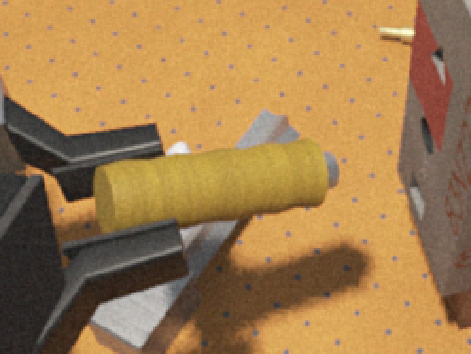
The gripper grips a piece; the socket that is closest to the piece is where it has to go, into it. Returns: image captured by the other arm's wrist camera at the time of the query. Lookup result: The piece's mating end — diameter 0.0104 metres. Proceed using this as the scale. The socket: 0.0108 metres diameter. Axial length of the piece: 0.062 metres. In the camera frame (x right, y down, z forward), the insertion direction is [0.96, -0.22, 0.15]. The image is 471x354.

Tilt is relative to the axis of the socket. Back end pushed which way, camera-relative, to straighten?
Away from the camera.

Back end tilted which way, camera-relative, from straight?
Toward the camera.

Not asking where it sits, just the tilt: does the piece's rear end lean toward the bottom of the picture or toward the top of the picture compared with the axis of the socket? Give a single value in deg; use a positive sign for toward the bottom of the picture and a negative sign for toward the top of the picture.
-4.1

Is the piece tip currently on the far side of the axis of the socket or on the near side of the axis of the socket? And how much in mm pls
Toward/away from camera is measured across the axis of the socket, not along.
1.7 mm to the near side

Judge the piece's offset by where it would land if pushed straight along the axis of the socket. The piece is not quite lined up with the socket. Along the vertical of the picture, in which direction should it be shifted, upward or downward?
Upward

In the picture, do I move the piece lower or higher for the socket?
Move it higher in the picture.

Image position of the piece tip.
(330, 170)

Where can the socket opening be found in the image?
(426, 136)

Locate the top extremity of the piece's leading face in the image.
(327, 151)

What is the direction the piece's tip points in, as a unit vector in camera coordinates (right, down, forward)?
[0.86, -0.13, 0.49]

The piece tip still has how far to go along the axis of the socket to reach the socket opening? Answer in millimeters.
28.7 mm

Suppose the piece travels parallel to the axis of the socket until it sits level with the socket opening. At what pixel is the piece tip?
(431, 147)
